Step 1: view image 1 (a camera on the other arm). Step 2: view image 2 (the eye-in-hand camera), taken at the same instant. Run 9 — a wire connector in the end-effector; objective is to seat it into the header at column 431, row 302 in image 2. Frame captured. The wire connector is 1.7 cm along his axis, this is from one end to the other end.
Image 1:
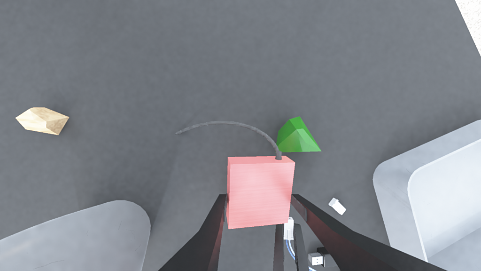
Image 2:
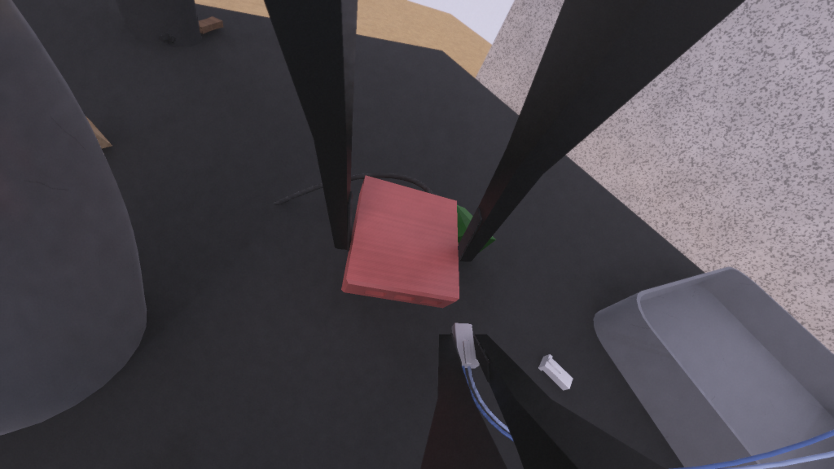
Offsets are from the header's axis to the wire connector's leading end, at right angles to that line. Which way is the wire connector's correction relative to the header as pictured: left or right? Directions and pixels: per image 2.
Left
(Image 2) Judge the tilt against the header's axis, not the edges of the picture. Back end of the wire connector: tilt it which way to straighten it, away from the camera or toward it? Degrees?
Away from the camera, 9°
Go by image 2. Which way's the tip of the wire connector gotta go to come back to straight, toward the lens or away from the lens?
Toward
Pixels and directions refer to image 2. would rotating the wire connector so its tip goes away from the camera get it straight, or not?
no
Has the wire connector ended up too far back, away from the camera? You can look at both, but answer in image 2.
Yes
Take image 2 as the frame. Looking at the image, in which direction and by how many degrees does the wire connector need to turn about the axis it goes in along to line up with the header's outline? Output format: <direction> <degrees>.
clockwise 11
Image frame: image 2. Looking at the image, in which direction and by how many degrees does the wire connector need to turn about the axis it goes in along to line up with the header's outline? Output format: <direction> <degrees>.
clockwise 11
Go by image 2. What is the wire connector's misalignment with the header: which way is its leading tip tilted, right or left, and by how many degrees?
Left, 4 degrees
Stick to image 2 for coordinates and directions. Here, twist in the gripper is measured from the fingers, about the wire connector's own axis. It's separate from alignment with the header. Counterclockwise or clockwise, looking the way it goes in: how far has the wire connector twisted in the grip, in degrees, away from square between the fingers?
clockwise, 12 degrees
